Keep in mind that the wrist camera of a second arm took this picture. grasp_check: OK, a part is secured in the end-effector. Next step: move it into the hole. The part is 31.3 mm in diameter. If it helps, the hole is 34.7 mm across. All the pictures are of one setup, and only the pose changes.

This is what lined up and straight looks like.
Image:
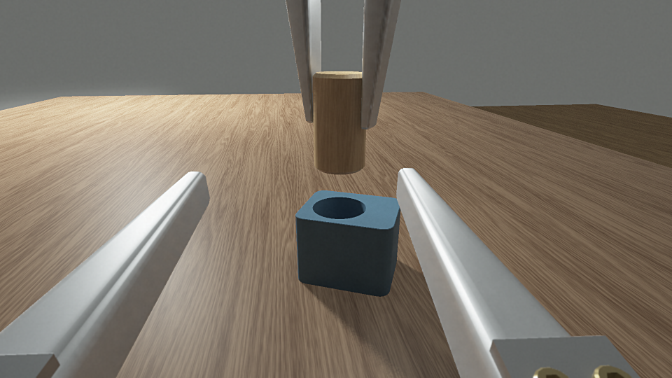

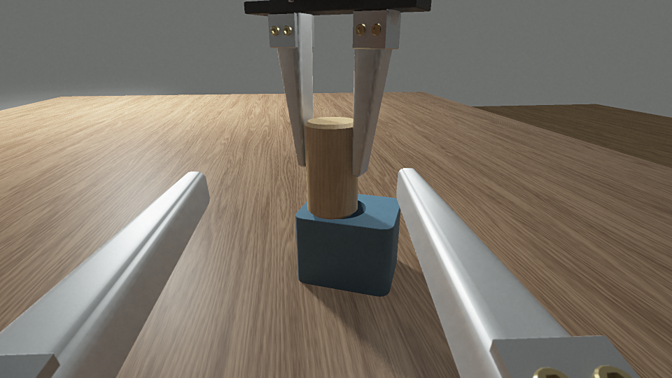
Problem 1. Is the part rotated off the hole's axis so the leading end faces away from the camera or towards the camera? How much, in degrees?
towards, 1°
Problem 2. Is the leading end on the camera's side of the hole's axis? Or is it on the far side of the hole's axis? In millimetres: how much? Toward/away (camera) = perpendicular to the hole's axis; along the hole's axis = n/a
camera's side, 7.5 mm
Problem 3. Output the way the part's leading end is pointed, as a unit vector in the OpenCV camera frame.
[0.01, 0.94, 0.35]

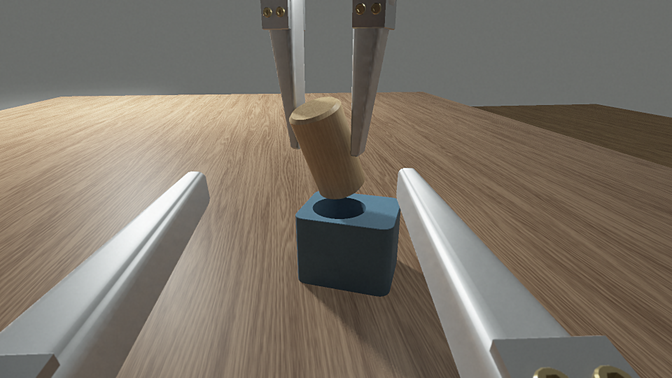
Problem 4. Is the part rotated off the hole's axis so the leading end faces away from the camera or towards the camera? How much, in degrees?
away, 13°
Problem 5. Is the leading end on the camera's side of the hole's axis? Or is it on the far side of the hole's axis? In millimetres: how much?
far side, 5.9 mm
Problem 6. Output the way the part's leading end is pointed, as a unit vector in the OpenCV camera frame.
[0.30, 0.78, 0.55]

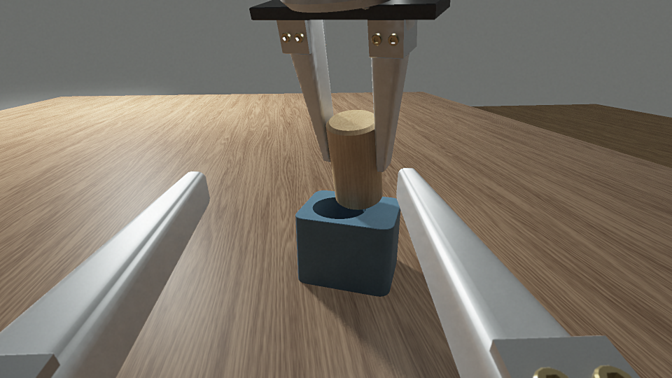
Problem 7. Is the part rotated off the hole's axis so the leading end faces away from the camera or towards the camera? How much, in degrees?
away, 15°
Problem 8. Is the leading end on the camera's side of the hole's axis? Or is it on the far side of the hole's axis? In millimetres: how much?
far side, 9.1 mm
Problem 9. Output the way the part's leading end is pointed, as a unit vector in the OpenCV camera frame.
[0.10, 0.80, 0.59]

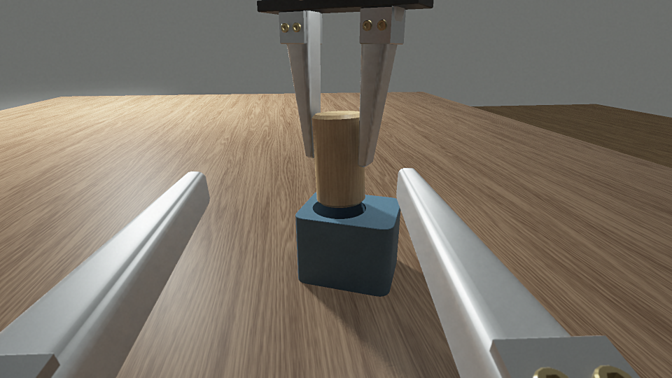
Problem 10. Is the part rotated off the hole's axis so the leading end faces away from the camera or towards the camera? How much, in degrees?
towards, 4°
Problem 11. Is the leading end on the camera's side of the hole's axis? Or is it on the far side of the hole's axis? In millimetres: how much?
far side, 2.4 mm
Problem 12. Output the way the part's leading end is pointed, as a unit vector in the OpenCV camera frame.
[0.04, 0.95, 0.31]

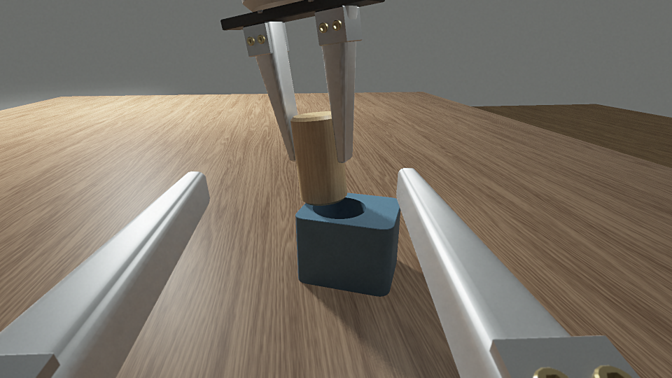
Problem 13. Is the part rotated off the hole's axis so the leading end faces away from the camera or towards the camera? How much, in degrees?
towards, 3°
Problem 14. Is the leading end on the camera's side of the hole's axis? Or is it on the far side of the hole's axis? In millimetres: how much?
far side, 11.0 mm
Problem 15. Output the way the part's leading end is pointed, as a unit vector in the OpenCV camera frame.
[0.09, 0.94, 0.32]

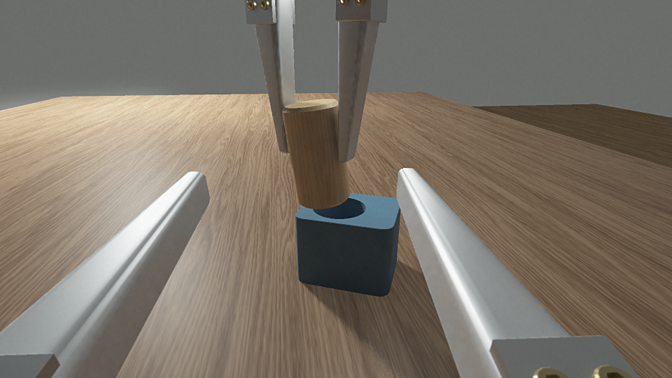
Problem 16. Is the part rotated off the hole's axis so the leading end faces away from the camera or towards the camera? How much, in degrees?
towards, 1°
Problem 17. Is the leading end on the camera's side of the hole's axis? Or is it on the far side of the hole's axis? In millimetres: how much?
camera's side, 17.5 mm
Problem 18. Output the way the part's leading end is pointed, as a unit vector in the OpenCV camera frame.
[0.12, 0.92, 0.36]

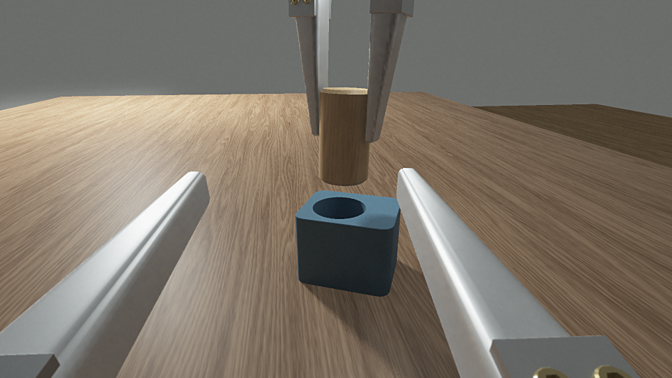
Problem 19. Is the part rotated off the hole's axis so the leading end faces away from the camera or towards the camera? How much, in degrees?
towards, 3°
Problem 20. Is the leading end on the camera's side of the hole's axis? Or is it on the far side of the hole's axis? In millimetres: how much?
far side, 4.3 mm
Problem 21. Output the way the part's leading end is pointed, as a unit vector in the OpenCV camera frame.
[-0.03, 0.94, 0.33]
